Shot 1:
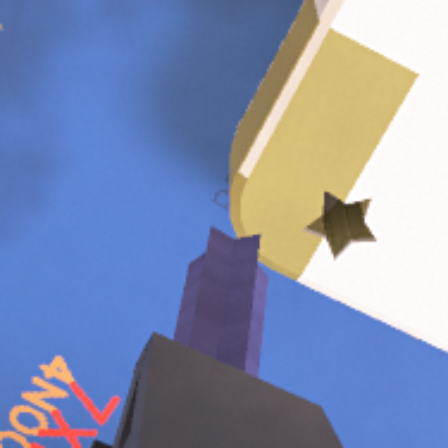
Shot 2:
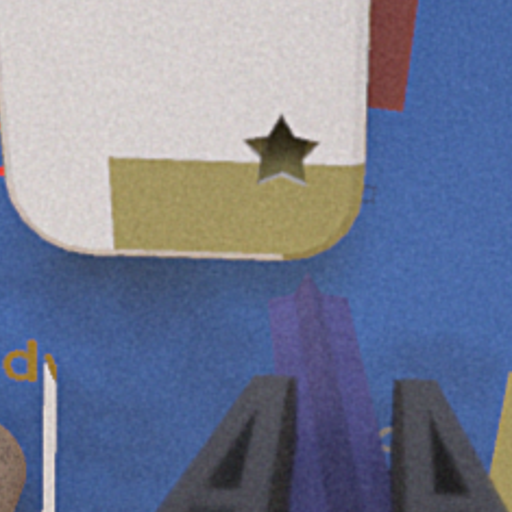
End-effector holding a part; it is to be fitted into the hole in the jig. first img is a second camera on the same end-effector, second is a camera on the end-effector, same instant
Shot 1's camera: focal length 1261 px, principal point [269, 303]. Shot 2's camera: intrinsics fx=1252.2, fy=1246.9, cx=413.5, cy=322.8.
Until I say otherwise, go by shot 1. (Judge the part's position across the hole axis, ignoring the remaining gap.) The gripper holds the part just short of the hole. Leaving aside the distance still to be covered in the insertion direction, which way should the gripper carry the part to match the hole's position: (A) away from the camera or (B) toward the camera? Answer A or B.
A
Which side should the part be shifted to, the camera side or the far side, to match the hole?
The far side, 4 mm.
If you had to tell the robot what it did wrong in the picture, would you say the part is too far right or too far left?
I'd say it's too far left.
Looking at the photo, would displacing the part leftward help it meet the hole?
No
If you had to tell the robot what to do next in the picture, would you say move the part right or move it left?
I'd say move it right.
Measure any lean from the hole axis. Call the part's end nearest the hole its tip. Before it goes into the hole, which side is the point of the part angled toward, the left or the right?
It's angled toward the right.
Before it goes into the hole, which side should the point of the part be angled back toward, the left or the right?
It should be angled back toward the left.
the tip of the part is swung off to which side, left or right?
right
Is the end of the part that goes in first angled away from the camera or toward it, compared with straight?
toward
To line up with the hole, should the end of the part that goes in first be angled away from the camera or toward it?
away
